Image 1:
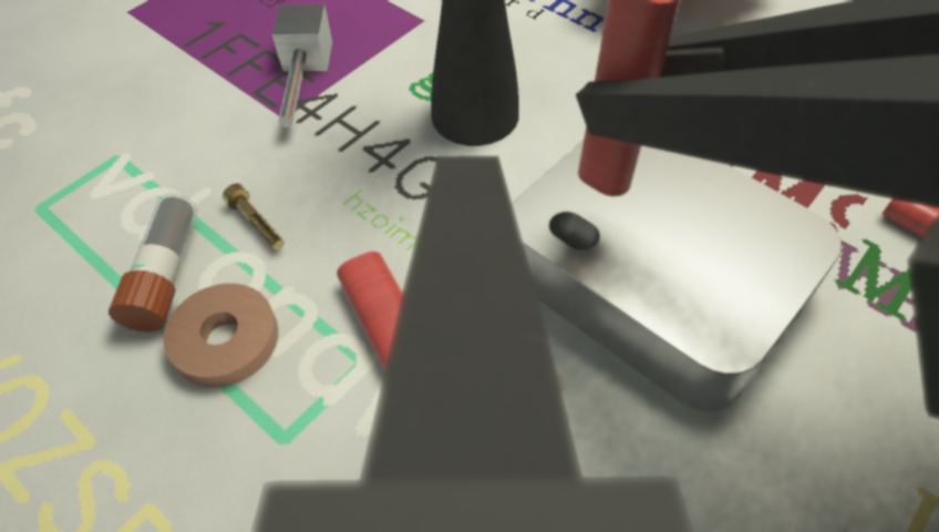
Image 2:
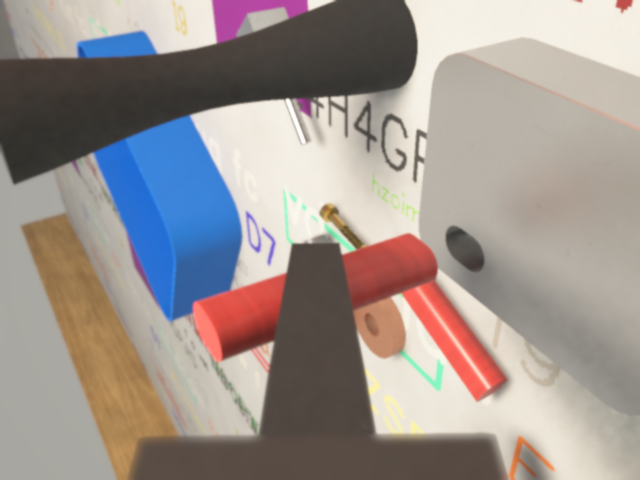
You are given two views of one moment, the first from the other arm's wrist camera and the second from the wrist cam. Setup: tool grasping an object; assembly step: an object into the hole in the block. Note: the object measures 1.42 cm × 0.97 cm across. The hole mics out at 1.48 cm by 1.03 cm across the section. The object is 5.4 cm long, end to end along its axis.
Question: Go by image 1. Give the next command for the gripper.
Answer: Tilt the object's rear end 3° to the near side, pivoting on its tip. Shift the object 5.3 mm left and 3.9 mm to the near side. Then slide it straight in.

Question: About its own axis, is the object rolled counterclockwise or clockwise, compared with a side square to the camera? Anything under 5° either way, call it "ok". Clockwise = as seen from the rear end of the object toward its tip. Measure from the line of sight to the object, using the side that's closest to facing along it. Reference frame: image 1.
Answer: clockwise
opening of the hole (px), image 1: [574, 230]
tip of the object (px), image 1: [604, 178]
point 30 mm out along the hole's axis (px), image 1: [586, 151]
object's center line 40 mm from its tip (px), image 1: [634, 43]
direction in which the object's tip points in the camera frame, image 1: [-0.02, 0.62, 0.78]
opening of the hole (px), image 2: [464, 248]
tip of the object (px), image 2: [418, 257]
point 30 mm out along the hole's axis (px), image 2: [368, 288]
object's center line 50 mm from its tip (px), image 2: [223, 325]
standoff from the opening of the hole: 17.6 mm
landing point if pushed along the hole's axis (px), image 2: [474, 234]
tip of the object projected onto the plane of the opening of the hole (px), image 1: [595, 222]

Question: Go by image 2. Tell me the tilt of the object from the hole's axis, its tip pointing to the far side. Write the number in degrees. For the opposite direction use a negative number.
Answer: 2
